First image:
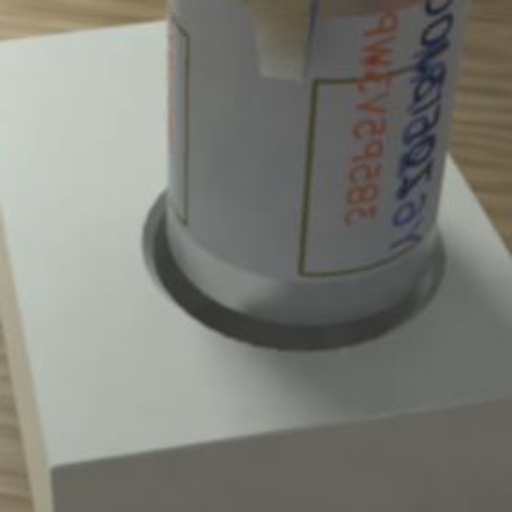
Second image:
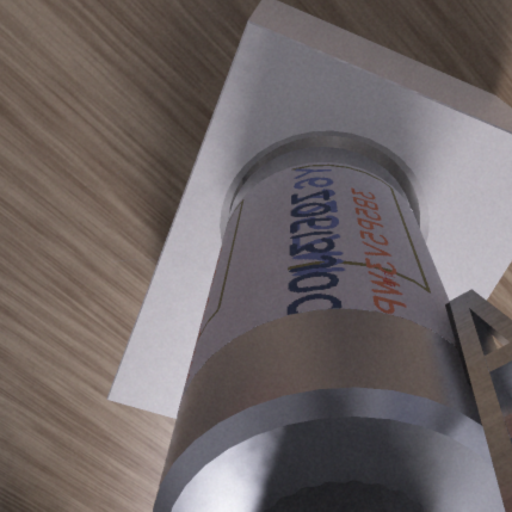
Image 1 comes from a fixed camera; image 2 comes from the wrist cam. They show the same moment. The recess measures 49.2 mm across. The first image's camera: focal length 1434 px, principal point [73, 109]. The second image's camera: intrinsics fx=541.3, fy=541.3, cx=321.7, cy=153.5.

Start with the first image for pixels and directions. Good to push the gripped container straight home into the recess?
Yes. It's lined up and straight, so guide it straight in.
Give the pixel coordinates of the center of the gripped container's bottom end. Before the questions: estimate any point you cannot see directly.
[297, 239]
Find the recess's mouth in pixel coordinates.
[291, 241]
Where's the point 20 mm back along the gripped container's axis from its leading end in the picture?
[304, 150]
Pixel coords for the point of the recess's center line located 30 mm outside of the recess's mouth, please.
[301, 105]
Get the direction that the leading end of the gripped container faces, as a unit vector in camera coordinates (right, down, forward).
[0.04, 0.80, 0.60]
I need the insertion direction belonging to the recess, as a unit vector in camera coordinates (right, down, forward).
[0.04, 0.80, 0.60]
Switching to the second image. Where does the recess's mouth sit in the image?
[325, 229]
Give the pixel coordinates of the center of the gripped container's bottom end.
[320, 229]
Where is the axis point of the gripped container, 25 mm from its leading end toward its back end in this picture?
[324, 288]
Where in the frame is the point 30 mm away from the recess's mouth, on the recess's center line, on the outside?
[331, 303]
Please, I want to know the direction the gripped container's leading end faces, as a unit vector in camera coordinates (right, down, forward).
[-0.04, -0.37, 0.93]
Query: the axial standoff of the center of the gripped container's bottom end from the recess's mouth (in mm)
0.2 mm
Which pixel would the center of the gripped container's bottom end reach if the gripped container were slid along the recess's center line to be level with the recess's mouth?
[320, 228]
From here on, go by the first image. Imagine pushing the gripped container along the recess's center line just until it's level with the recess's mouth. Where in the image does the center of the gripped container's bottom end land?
[297, 240]
